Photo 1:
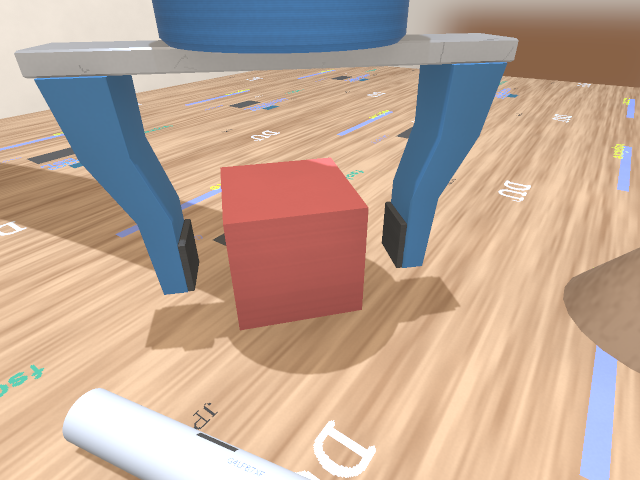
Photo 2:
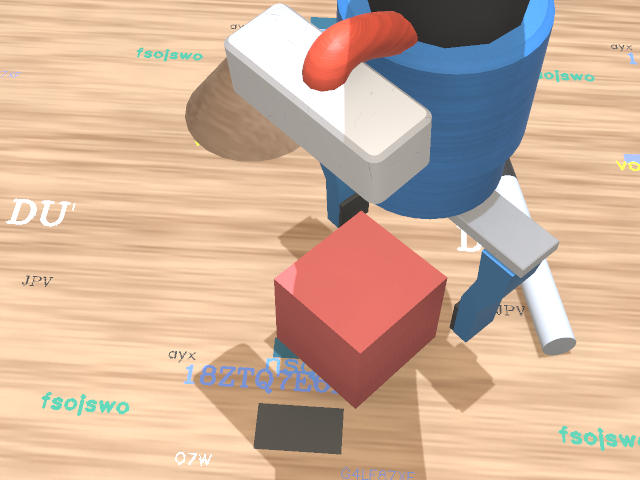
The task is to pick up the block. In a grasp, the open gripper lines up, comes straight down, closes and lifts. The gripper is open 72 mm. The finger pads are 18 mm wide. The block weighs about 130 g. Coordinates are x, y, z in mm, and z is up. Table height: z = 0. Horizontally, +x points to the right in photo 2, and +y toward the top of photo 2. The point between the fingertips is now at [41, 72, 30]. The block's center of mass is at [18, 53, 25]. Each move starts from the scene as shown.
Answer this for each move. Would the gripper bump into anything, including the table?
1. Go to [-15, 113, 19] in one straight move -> Yes.
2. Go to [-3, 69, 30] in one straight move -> Yes.
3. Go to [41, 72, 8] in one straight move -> No.
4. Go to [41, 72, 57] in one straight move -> No.
